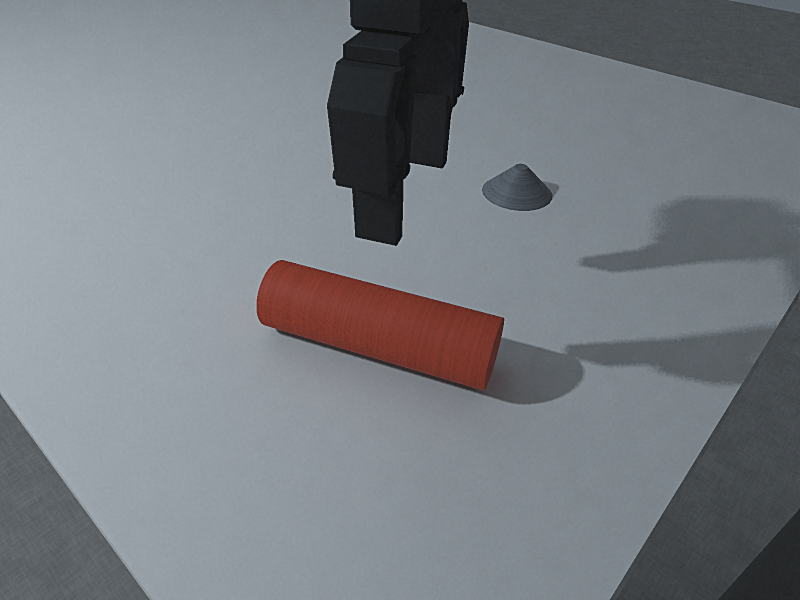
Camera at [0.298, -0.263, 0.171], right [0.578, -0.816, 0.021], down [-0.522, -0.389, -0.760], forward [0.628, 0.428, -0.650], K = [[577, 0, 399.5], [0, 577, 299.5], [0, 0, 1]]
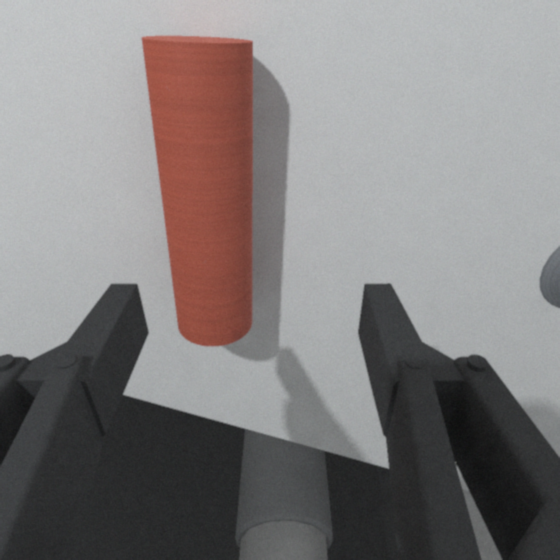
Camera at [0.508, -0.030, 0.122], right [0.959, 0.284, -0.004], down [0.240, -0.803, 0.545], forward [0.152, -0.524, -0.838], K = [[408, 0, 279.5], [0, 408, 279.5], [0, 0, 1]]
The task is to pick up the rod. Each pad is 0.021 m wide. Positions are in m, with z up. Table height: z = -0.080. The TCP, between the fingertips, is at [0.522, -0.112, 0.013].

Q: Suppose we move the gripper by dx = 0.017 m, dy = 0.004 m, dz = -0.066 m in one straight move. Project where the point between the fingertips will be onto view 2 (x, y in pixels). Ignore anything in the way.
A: [297, 226]

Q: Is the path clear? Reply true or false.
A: false

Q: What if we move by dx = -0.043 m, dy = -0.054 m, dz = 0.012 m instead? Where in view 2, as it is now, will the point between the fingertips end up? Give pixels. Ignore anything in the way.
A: [98, 415]

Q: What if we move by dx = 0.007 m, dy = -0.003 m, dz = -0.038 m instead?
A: [271, 264]
